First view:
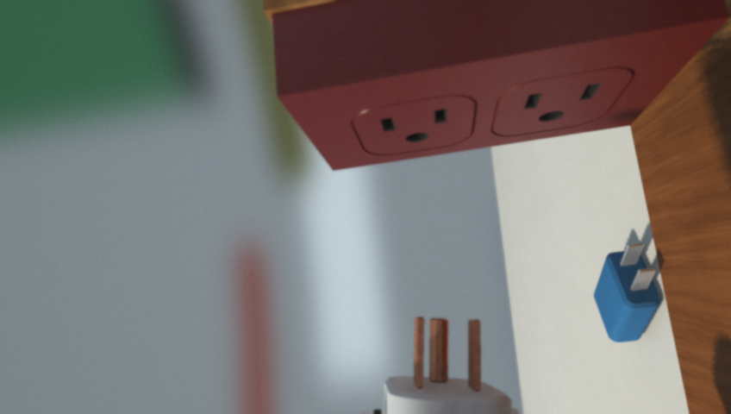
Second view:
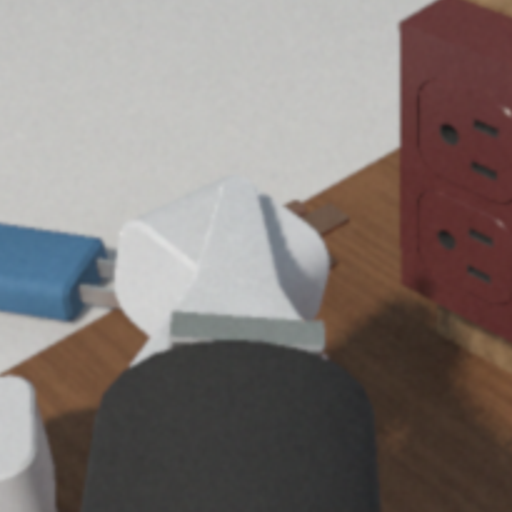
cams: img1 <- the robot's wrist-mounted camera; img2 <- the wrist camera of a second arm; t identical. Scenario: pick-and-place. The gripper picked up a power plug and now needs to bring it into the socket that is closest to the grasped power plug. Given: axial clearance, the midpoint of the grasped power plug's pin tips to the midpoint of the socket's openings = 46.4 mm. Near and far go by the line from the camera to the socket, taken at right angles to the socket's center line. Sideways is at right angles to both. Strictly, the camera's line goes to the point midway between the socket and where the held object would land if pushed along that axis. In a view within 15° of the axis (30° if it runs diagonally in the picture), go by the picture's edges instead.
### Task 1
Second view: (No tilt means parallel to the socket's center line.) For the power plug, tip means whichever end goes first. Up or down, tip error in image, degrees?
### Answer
Down 6°

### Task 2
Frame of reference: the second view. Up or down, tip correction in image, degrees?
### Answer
Up 6°

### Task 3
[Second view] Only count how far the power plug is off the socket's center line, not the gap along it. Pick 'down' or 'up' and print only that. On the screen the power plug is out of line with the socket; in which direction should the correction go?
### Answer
down

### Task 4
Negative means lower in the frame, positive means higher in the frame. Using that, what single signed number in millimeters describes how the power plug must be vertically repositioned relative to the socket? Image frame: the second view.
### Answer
-5.9 mm

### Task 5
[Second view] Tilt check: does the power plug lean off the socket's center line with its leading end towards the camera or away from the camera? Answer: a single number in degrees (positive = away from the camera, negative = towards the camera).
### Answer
6

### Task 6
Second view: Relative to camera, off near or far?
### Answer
Far

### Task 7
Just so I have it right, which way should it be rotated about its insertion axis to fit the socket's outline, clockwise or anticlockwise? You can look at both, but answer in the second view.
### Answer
Anticlockwise

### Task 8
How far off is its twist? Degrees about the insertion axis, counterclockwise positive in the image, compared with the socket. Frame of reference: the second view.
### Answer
-10
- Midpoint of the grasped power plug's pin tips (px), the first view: [443, 318]
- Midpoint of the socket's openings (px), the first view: [415, 128]
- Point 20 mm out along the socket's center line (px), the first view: [426, 205]
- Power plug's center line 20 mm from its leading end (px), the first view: [442, 406]
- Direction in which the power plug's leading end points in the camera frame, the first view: [0.04, -0.97, 0.22]
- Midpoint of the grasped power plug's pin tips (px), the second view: [318, 221]
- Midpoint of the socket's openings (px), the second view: [467, 142]
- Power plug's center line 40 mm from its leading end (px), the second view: [185, 293]
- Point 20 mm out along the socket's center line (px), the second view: [418, 179]
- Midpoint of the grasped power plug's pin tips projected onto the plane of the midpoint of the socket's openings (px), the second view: [442, 132]
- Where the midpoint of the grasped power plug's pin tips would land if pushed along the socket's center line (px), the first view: [418, 140]

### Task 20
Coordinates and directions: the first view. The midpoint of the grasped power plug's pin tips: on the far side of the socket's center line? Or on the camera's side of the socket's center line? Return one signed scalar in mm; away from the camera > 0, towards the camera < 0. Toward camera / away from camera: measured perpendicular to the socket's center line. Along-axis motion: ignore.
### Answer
8.0

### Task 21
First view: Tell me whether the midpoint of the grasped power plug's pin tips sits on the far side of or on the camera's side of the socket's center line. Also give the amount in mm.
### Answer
Far side, 8.0 mm
